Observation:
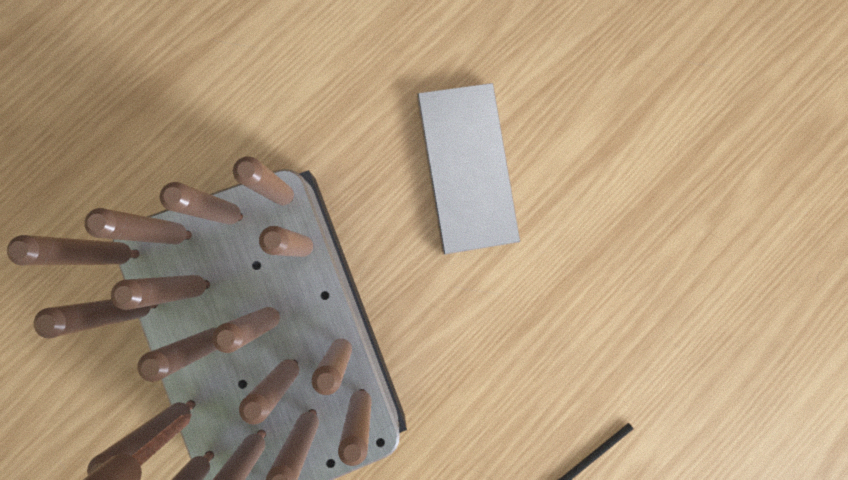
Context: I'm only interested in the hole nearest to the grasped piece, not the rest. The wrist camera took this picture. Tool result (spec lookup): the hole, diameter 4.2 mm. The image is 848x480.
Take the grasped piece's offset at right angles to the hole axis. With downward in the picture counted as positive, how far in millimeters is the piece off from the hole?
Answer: -5.4 mm
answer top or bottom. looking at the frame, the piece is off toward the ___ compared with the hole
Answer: top
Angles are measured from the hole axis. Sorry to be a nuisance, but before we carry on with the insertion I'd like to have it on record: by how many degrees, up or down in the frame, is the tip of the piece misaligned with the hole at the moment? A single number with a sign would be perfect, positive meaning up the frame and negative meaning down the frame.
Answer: +4°
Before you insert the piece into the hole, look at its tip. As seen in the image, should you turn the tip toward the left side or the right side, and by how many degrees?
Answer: The left side, 3 degrees
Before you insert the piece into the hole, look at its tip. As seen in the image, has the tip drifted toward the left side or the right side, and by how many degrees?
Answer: The right side, 3 degrees
